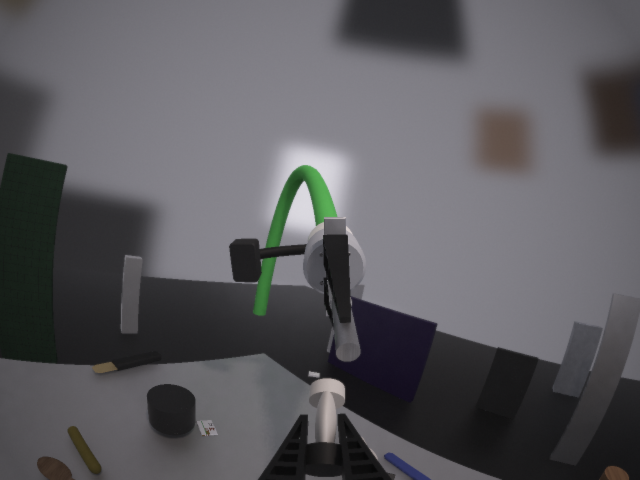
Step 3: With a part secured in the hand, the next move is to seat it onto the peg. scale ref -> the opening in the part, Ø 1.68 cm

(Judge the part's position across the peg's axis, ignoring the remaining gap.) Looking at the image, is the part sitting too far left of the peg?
Yes

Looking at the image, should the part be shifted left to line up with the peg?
No

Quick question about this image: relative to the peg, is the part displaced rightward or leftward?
It's displaced leftward.

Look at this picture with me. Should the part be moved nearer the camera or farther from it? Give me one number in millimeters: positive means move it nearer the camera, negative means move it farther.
+26.2 mm

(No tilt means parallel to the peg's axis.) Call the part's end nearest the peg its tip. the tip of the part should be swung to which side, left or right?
left

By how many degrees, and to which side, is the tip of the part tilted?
4° to the right

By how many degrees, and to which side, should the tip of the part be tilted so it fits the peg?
4° to the left

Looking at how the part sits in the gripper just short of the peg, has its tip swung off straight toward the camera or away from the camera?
Its tip has swung 8° toward the camera.

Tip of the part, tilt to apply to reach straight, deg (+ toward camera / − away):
-8°

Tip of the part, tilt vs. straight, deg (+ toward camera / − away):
8°
